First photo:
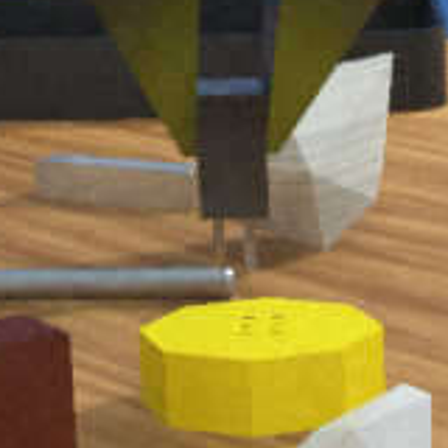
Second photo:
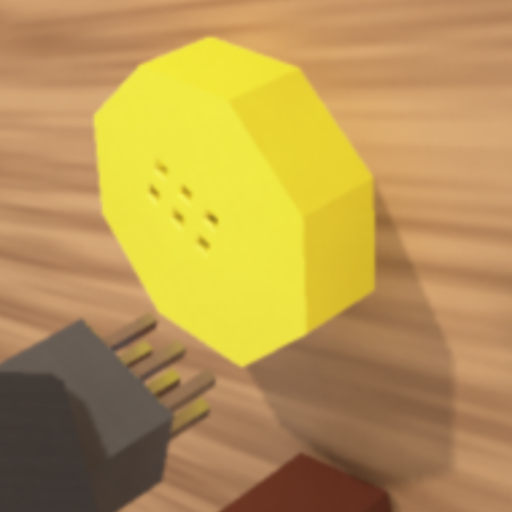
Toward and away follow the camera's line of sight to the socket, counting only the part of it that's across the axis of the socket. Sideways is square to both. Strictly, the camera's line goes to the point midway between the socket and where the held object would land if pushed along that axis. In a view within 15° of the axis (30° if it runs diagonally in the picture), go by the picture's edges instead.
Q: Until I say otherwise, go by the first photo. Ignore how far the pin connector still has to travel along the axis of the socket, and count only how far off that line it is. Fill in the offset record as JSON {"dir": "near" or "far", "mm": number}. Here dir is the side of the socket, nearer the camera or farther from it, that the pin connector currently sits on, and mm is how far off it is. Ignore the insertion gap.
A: {"dir": "near", "mm": 16.8}

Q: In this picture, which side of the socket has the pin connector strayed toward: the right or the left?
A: It has strayed toward the left.

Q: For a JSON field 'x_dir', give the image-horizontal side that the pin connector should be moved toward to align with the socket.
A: right

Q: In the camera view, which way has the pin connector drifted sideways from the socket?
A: To the left
